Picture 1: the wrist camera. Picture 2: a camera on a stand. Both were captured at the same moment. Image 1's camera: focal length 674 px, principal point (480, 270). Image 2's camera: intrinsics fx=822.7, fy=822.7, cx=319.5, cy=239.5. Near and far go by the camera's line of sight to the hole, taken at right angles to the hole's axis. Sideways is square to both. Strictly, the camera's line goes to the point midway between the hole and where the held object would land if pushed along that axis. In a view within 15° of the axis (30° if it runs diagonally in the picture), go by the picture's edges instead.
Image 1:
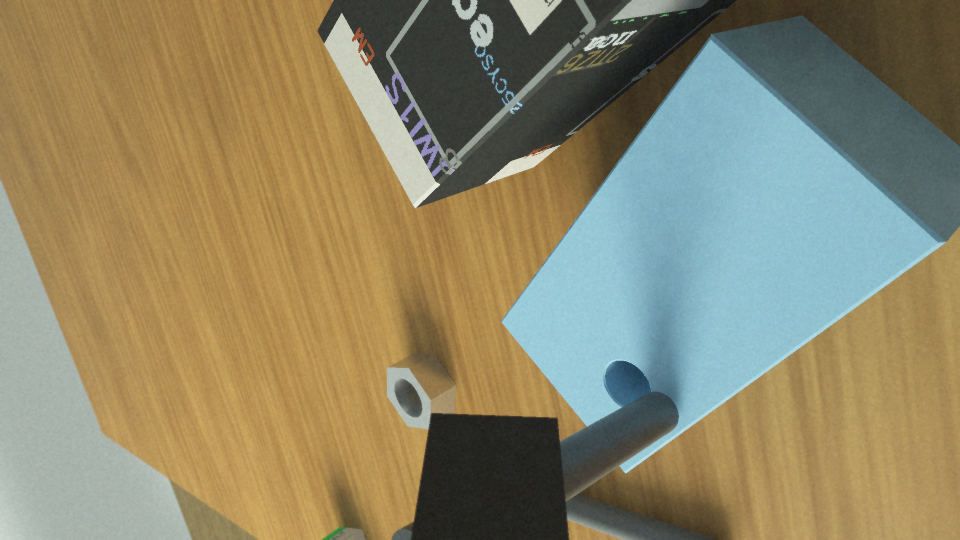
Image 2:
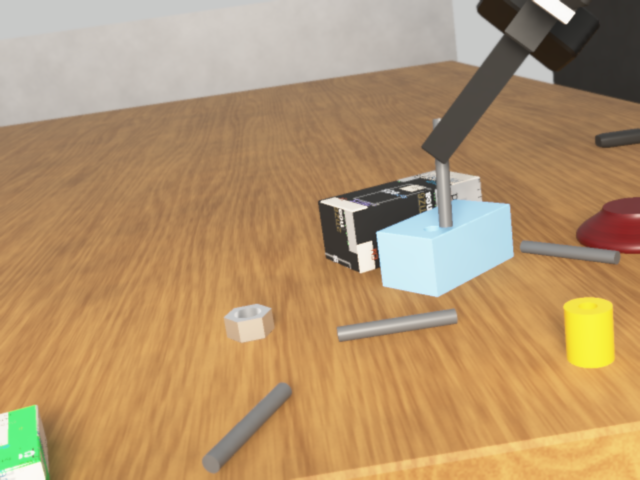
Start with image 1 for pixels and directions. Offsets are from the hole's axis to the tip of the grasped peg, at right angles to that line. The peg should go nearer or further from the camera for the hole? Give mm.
Further, 2.4 mm.
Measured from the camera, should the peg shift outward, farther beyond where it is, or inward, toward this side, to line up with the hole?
Outward
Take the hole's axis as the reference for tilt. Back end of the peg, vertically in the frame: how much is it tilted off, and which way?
6°, up
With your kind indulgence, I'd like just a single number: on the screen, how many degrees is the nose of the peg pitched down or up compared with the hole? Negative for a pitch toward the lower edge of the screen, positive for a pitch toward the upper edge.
-6°
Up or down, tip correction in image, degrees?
Up 6°
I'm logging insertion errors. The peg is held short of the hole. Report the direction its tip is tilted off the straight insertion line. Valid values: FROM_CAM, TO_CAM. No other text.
FROM_CAM
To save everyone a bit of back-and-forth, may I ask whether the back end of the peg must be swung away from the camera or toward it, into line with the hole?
Away
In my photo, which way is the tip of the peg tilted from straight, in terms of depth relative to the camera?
Away from the camera
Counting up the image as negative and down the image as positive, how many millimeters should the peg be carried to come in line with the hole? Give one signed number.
-6.3 mm
